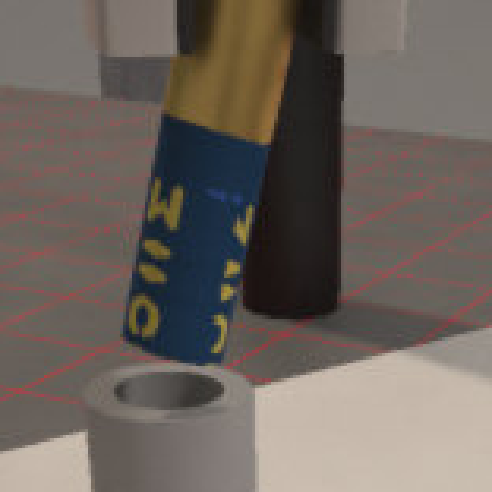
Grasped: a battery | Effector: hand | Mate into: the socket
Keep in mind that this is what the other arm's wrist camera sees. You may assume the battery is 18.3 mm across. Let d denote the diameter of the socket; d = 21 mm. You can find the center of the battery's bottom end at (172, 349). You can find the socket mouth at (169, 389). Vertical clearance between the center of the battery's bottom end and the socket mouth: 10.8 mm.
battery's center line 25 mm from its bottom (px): (201, 204)
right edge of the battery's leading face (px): (222, 361)
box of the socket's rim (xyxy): [113, 371, 224, 409]
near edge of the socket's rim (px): (170, 409)
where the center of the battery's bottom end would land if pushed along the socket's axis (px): (175, 408)
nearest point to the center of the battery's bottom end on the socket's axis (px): (165, 332)
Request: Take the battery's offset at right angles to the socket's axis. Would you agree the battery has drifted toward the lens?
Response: Yes
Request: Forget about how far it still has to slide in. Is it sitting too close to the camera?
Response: Yes
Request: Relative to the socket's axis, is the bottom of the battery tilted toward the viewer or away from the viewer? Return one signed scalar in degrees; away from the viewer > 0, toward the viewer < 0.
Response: -4
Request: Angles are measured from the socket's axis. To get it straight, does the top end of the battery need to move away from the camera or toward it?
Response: Toward
